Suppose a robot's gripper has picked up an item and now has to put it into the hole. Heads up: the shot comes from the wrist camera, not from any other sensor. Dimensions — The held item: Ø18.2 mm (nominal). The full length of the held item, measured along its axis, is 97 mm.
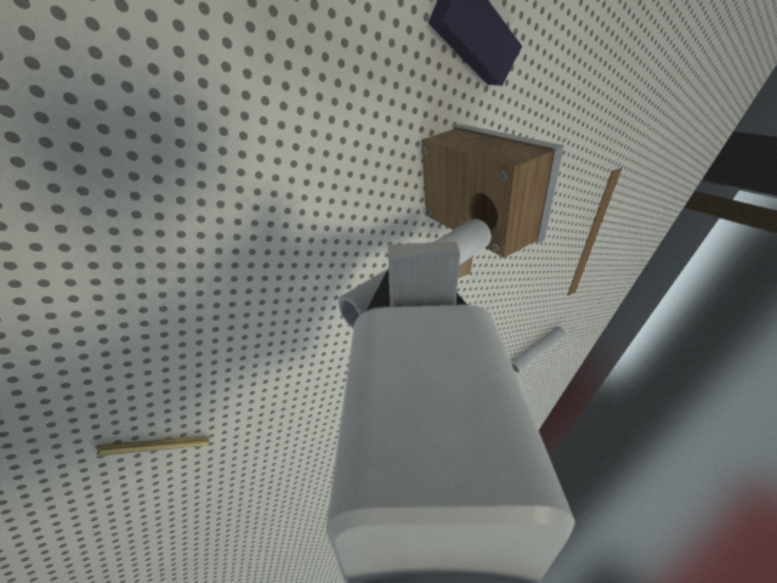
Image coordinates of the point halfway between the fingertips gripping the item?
[407, 270]

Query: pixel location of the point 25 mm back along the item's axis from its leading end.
[451, 250]

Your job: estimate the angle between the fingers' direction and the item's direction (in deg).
45

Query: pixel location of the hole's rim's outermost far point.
[471, 218]

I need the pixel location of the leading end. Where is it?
[477, 233]

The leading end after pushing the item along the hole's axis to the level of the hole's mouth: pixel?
[484, 230]

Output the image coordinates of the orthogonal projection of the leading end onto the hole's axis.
[474, 216]

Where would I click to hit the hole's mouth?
[482, 212]

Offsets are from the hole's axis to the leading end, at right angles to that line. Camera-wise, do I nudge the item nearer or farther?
nearer

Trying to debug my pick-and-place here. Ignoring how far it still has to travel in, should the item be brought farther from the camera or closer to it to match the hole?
Closer

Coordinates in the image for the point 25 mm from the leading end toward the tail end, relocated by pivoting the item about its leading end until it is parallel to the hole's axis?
[443, 250]

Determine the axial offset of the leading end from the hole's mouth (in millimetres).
5.9

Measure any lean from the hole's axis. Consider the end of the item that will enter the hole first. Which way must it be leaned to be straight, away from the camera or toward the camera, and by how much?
Toward the camera, 13°
